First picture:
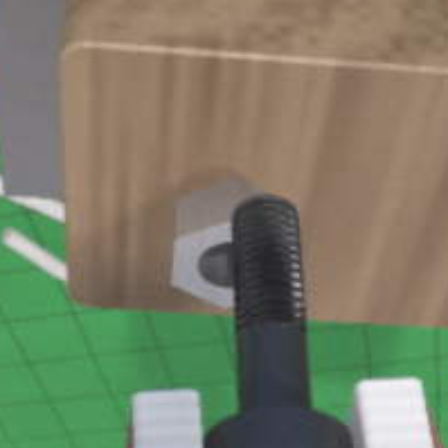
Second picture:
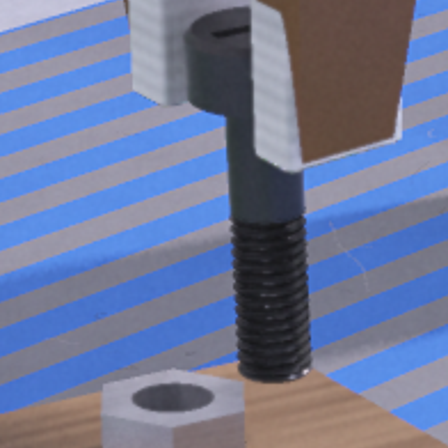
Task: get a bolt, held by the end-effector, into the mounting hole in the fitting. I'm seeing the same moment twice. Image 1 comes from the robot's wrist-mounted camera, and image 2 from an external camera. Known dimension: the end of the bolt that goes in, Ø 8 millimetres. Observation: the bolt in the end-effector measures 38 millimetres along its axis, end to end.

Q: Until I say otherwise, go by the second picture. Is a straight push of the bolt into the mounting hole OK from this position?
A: Not yet. Move the bolt 1.06 cm left and 0.29 cm to the near side. Then slide it straight in.
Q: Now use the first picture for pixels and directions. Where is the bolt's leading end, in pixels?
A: x=264, y=216
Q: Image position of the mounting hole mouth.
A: x=231, y=265
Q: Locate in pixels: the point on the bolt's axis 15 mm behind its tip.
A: x=270, y=321
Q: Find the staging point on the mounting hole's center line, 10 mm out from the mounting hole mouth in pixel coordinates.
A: x=232, y=329
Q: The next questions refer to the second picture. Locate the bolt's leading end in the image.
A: x=275, y=370
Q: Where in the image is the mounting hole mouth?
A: x=173, y=397
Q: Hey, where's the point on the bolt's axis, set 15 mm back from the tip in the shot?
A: x=268, y=235
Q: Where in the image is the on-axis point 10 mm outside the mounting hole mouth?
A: x=170, y=306
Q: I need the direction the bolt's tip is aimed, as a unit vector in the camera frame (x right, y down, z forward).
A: [-0.02, 0.90, 0.43]
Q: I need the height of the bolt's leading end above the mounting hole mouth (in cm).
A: 0.17
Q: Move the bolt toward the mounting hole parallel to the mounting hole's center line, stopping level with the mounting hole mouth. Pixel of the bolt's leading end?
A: x=275, y=385
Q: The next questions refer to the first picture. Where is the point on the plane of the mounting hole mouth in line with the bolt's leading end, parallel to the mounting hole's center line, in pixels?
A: x=264, y=205
